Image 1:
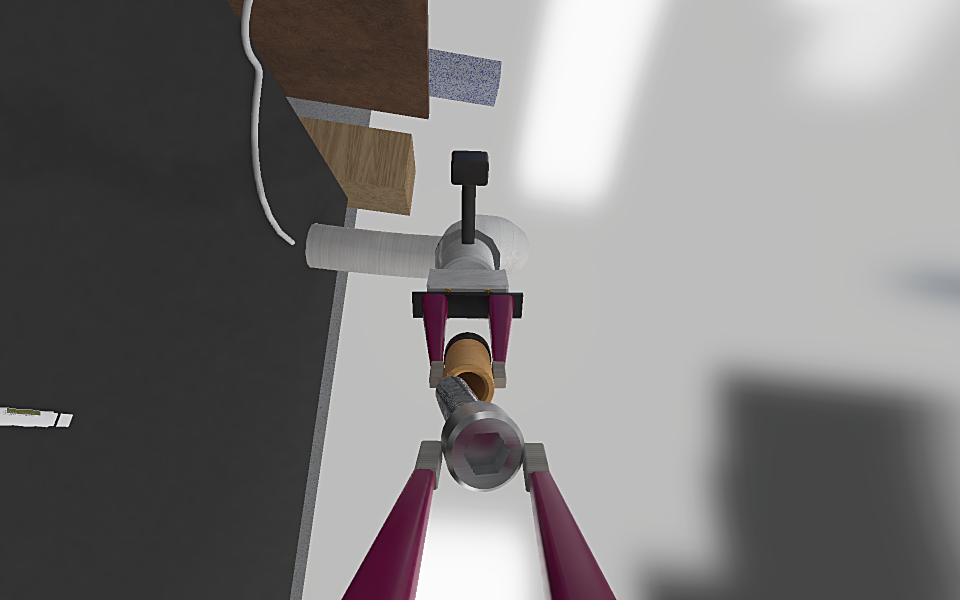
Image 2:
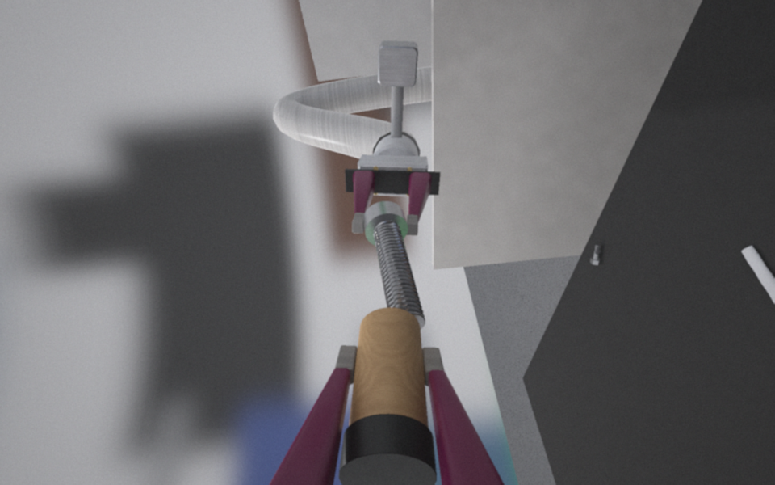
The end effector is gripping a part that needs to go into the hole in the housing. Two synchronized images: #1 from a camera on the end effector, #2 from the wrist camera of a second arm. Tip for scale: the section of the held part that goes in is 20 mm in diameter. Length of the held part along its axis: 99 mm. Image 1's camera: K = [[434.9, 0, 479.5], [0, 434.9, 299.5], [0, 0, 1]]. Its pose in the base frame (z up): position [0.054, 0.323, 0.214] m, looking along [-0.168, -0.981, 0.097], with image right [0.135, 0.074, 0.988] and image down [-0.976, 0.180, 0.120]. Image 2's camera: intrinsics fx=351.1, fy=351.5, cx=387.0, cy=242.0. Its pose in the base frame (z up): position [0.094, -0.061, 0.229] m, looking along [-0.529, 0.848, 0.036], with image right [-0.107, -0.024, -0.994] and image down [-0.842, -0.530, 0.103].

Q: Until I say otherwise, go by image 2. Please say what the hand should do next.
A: Tilt the part's tail end 9° to the right and 9° away from the viewer, pivoting on its leading end. Shift the part 10 mm to the left. Then push it straight in.
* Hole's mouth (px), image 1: [468, 389]
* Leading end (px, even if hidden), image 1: [451, 391]
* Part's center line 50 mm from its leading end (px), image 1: [465, 415]
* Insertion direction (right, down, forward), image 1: [-0.03, -0.17, 0.98]
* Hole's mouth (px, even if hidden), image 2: [390, 329]
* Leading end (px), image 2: [408, 325]
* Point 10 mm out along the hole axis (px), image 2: [390, 316]
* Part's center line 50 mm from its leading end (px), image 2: [393, 261]
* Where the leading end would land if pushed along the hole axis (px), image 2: [408, 329]
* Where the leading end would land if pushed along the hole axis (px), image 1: [451, 389]
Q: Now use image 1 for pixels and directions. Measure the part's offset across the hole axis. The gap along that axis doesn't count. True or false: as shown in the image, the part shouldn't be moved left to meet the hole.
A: True
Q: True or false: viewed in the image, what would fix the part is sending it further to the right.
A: True
